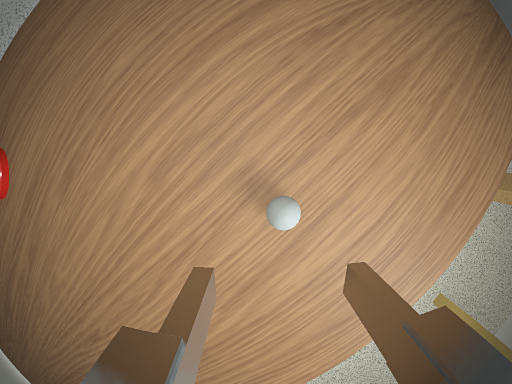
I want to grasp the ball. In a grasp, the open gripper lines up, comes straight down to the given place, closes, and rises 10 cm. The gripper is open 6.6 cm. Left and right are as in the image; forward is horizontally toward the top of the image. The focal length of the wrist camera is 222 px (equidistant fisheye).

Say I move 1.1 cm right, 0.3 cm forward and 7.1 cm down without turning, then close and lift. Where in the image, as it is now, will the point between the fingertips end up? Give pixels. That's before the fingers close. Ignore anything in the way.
(285, 232)

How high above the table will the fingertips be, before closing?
3.7 cm

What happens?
The fingers miss it, and close on air.
